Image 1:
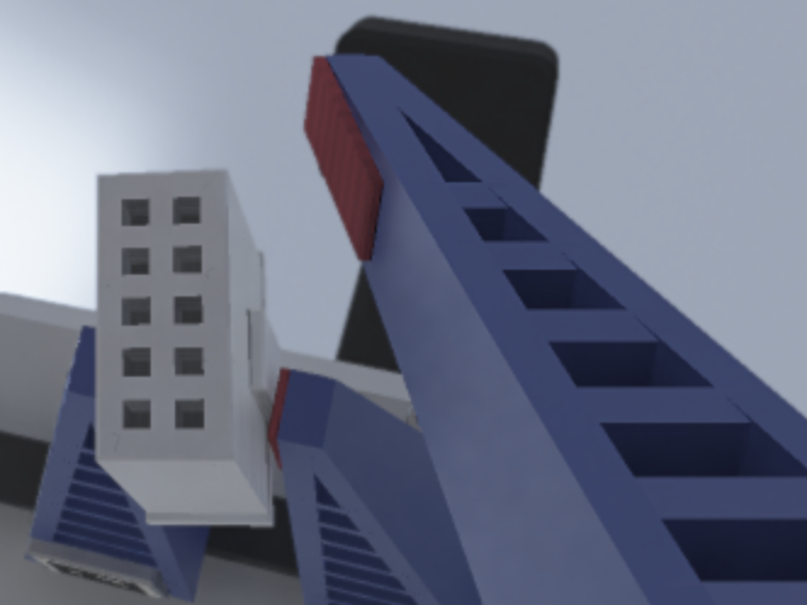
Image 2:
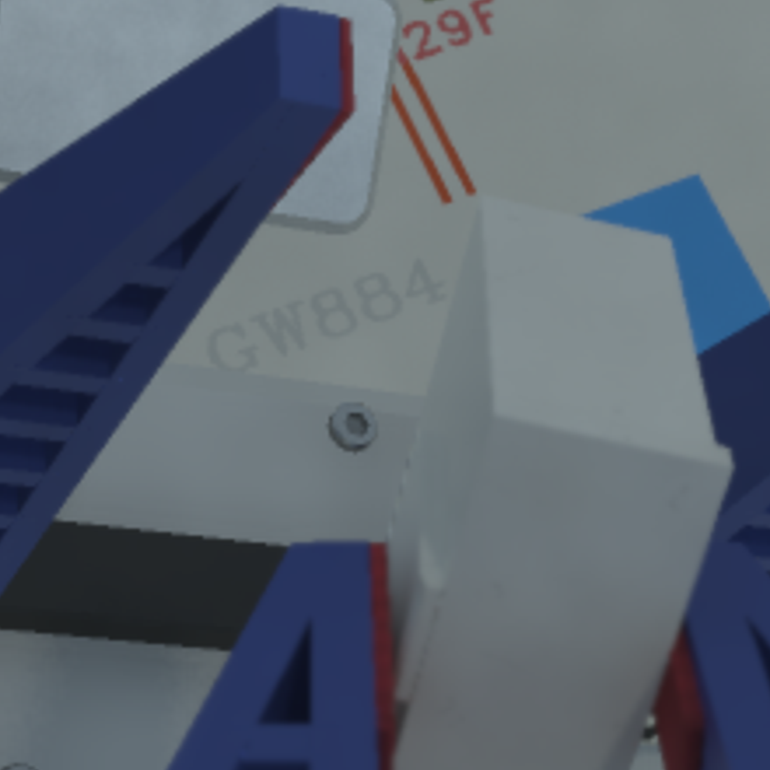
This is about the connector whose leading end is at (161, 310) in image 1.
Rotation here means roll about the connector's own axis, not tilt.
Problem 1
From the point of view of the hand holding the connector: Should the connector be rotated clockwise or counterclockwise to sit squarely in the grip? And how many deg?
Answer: 13° counterclockwise
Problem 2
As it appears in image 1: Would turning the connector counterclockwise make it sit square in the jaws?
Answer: no
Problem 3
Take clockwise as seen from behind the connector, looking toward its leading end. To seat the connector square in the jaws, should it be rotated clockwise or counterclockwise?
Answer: counterclockwise
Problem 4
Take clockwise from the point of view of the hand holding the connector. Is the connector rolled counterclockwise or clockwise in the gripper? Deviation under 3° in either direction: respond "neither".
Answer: clockwise
